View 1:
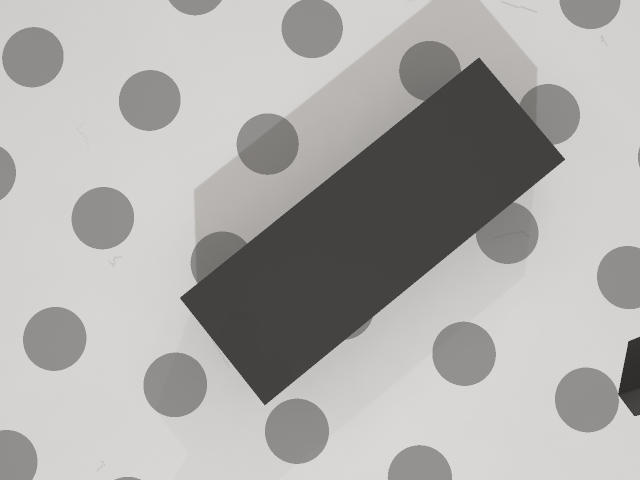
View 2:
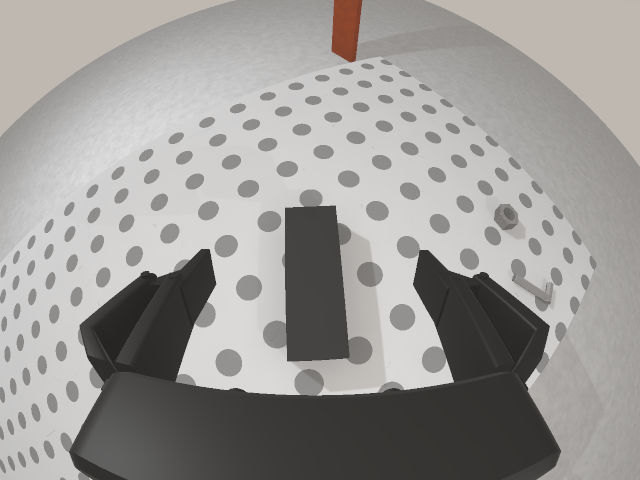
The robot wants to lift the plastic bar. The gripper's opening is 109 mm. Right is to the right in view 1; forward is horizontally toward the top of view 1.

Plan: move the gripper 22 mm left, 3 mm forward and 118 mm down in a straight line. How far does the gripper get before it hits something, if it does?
About 82 mm
